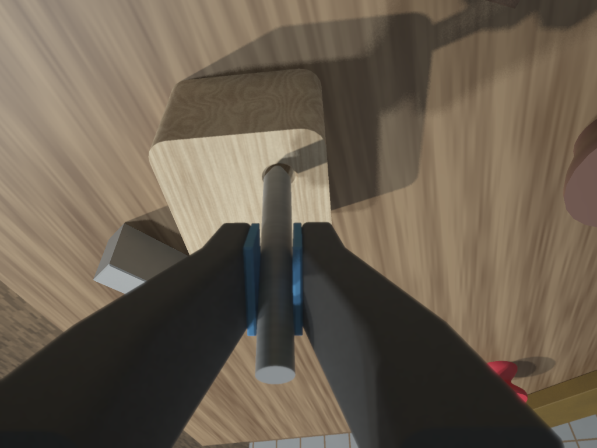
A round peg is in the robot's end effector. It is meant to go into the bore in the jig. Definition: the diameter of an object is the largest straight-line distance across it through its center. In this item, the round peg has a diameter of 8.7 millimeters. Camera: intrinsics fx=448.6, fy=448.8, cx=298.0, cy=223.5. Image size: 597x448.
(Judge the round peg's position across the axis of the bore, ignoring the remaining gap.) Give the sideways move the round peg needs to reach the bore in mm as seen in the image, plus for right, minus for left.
+1.0 mm

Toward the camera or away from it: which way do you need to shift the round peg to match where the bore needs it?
Away

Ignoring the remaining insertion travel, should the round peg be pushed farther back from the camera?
Yes.

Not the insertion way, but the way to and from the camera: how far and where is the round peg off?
3.1 mm too close to the camera
